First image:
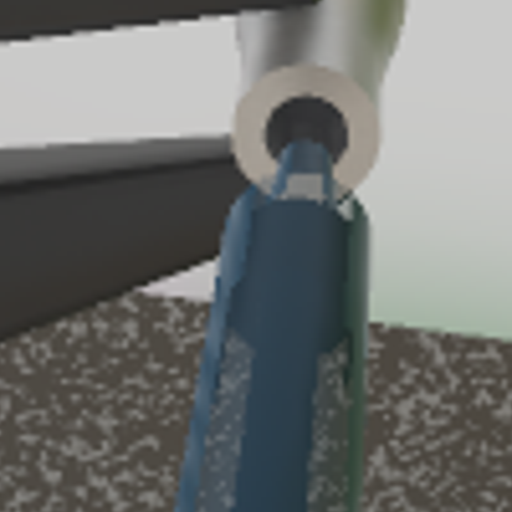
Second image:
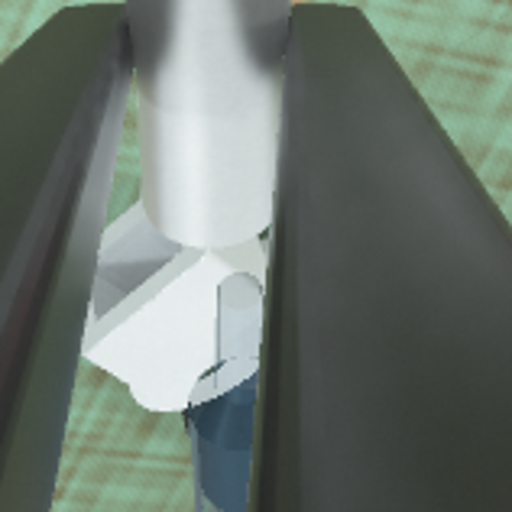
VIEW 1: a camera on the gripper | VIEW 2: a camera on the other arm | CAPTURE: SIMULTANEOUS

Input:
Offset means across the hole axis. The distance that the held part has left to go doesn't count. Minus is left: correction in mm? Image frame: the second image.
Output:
-2.0 mm
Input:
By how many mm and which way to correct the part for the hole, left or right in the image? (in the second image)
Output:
2.0 mm left
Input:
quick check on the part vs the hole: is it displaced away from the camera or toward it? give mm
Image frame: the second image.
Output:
away from the camera, 0.6 mm
